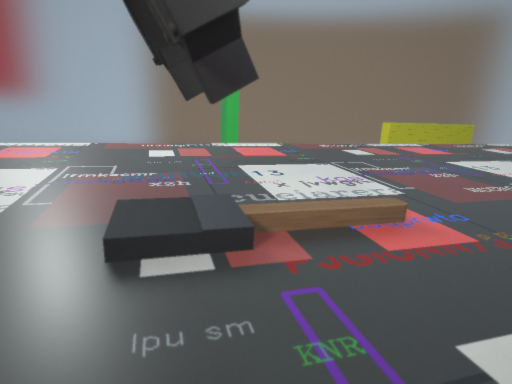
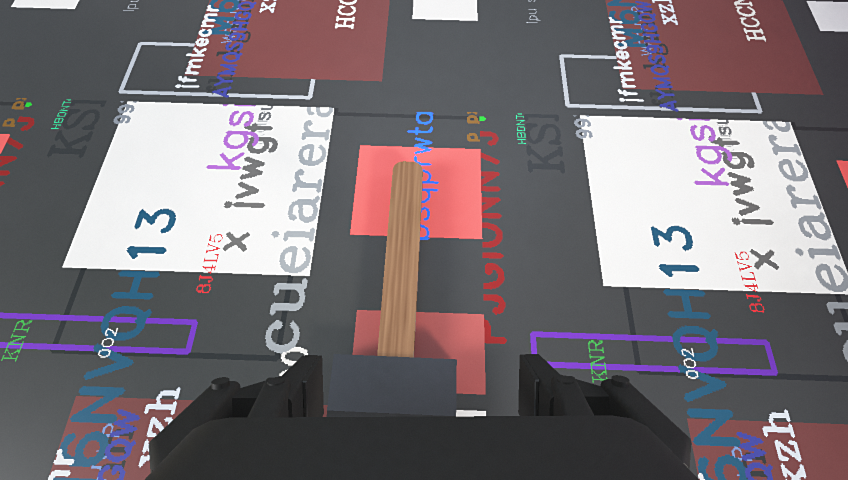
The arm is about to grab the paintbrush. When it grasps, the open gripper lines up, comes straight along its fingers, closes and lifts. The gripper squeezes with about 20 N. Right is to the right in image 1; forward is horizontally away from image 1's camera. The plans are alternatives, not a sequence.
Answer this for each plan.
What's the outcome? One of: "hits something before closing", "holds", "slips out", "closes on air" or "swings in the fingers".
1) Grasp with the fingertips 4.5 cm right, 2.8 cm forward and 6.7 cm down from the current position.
holds
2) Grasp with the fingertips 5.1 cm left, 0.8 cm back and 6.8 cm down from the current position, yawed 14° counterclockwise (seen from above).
slips out
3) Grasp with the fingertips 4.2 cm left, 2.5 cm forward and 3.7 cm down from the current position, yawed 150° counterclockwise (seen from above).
closes on air
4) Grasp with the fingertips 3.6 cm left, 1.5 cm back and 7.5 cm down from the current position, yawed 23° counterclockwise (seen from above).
hits something before closing
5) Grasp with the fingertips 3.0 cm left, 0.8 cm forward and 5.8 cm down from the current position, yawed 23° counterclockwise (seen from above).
closes on air
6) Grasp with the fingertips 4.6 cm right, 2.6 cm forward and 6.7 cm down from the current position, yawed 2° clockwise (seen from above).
holds
